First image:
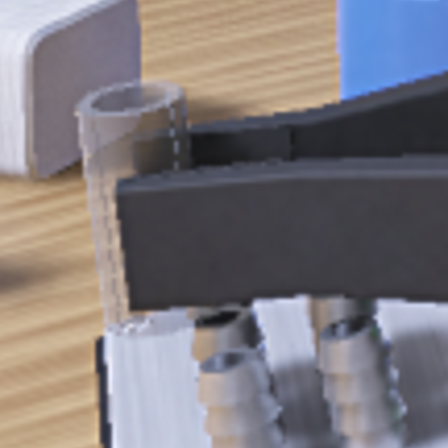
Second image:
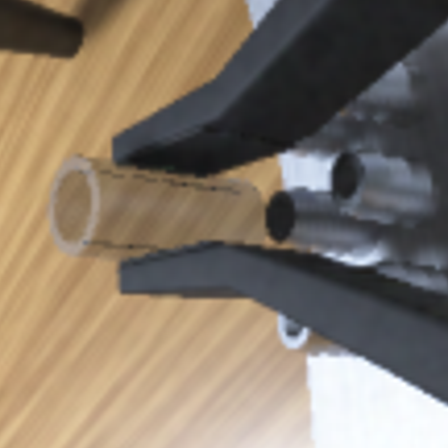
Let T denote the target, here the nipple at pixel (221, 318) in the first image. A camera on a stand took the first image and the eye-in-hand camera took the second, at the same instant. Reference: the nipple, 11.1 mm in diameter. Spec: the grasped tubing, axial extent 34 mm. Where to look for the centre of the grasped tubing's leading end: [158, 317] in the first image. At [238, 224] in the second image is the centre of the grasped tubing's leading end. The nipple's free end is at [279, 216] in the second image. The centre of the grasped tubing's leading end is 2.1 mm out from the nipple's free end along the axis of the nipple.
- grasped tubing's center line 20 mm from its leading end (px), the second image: [145, 213]
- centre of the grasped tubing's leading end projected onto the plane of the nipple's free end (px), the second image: [248, 226]
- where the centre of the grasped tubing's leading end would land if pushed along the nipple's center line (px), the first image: [161, 331]
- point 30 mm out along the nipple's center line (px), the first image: [179, 127]
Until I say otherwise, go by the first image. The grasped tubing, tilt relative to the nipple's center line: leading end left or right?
left
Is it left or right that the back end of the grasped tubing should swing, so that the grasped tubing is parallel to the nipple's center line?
left
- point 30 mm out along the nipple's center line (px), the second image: [124, 199]
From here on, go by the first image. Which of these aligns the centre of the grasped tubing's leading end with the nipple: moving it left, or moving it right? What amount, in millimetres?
9 mm right
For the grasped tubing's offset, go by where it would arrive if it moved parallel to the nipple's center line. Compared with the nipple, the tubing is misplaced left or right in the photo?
Left
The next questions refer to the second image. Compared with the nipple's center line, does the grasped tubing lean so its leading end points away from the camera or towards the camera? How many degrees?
5.1 deg away
